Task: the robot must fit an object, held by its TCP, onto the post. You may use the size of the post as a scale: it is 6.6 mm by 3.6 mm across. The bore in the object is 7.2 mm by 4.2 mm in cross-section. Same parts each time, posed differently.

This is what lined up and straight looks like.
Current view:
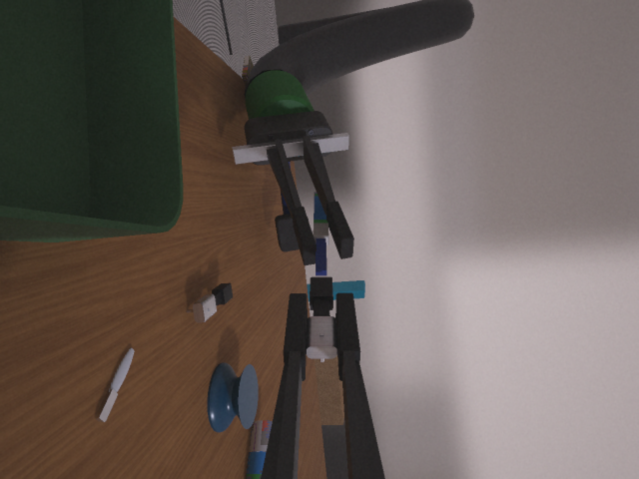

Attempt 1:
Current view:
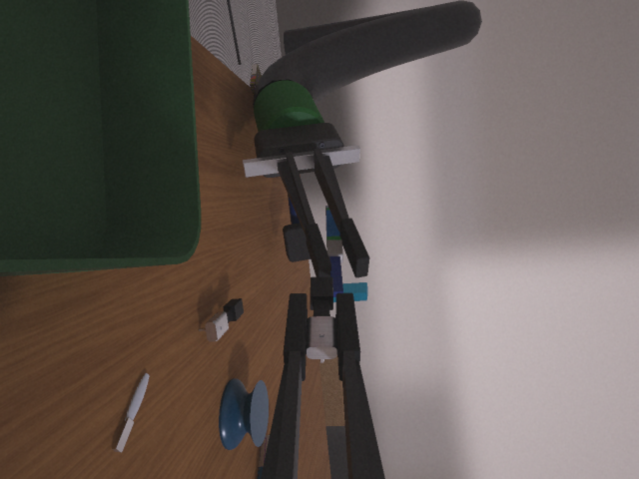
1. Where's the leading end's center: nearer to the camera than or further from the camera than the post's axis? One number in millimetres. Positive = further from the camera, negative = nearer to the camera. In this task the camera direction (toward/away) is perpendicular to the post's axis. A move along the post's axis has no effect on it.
-9.2

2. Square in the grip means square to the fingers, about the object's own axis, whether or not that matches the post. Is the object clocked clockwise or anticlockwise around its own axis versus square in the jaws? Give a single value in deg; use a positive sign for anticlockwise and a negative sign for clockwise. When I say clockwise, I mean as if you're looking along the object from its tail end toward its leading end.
0
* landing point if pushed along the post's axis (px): (321, 281)
